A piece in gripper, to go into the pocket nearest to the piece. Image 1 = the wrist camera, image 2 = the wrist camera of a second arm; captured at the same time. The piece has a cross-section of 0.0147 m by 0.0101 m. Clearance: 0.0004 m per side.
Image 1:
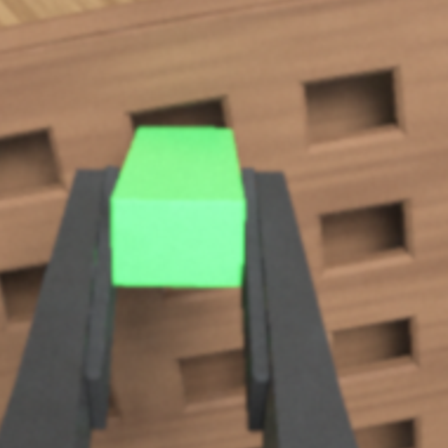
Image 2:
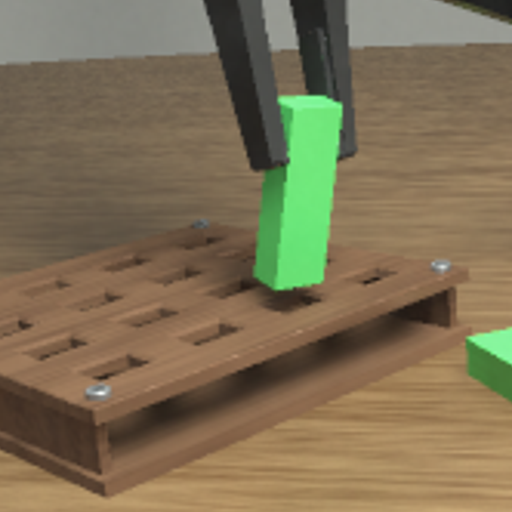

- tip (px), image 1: (184, 159)
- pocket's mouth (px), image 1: (181, 139)
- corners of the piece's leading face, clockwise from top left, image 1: (139, 128), (231, 129), (230, 190), (139, 189)
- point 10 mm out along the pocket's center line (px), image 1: (185, 162)
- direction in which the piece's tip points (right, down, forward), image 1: [0.04, -0.24, 0.97]
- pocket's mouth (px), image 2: (293, 300)
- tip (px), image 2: (288, 280)
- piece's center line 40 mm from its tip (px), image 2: (303, 131)
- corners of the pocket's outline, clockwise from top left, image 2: (257, 305), (300, 290), (329, 296), (286, 312)
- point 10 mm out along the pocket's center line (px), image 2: (290, 263)
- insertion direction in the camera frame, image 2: [0.04, 0.97, 0.24]
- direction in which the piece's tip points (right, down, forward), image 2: [-0.14, 0.94, 0.32]
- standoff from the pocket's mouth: 5 mm
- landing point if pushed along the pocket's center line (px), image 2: (290, 300)
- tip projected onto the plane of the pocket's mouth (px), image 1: (182, 147)

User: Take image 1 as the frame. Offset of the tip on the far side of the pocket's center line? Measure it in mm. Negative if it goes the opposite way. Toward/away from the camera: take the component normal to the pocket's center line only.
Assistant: +1

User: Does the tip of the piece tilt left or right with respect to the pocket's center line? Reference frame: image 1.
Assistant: right

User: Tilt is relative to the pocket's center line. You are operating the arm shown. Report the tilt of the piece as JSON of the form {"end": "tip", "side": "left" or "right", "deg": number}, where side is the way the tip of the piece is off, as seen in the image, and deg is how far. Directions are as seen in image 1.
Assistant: {"end": "tip", "side": "right", "deg": 3}

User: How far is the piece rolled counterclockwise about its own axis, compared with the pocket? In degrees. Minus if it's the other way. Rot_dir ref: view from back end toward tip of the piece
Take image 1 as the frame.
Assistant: -10

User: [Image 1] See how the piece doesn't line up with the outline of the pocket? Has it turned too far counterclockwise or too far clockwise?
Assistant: clockwise

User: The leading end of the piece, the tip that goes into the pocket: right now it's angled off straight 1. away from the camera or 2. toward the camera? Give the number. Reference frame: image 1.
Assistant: 1

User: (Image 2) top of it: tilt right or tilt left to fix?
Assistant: left

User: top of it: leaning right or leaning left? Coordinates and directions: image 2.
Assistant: right
